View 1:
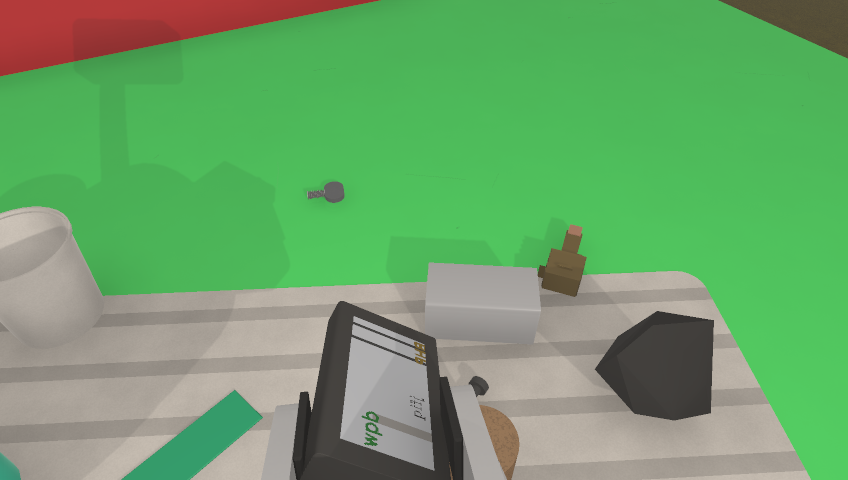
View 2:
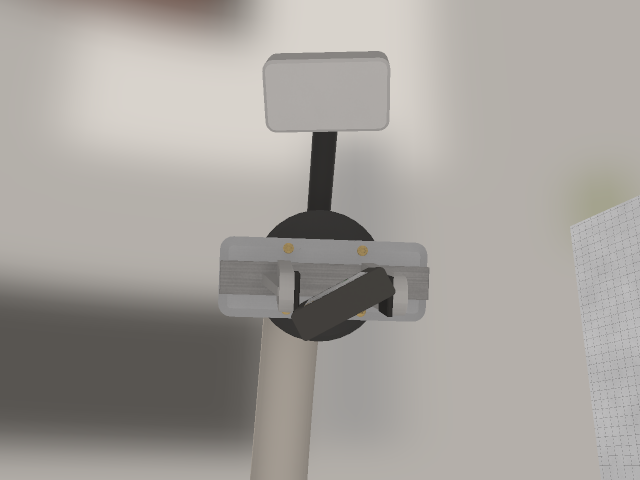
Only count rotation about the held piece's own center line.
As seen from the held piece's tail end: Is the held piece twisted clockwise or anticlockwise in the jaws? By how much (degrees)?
29.8° clockwise
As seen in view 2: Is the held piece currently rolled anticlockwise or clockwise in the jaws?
Anticlockwise
